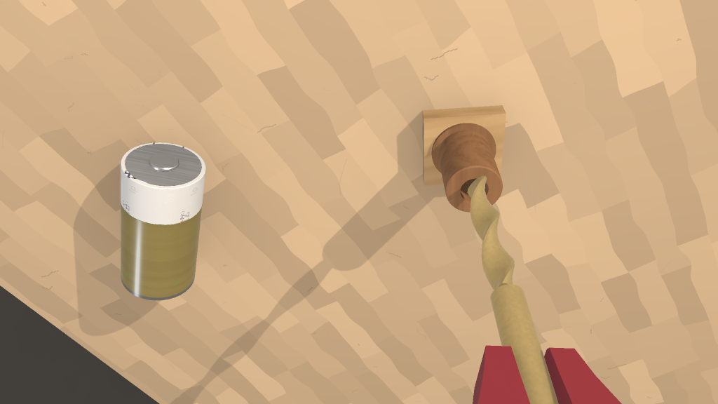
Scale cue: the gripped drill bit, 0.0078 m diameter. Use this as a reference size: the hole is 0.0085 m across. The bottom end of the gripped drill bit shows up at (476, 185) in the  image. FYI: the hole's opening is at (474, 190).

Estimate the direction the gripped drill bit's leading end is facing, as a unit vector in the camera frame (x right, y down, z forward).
[0.01, -0.58, 0.81]
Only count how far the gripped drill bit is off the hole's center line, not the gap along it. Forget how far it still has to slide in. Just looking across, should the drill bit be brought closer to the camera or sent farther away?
farther away
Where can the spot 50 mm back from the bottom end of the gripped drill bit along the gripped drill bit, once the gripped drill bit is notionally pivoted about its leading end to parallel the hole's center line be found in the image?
(513, 311)
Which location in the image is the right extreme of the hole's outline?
(488, 186)
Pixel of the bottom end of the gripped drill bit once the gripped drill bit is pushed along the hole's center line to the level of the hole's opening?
(476, 182)
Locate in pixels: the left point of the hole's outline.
(460, 194)
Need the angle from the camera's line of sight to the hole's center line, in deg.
37°
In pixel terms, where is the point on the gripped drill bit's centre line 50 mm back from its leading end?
(511, 310)
